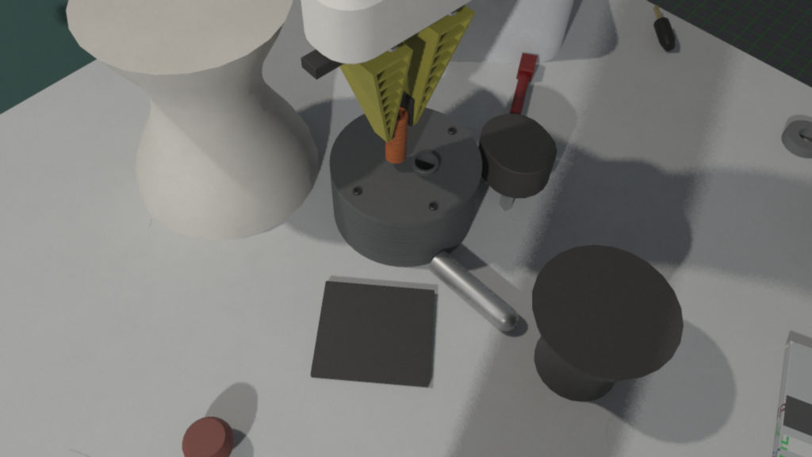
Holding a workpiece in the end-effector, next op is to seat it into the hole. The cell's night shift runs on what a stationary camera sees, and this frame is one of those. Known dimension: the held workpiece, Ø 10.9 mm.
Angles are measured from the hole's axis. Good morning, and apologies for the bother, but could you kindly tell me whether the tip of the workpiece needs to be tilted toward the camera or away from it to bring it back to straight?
Away
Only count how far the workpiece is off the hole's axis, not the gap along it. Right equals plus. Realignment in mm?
15.8 mm
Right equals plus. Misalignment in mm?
-15.8 mm
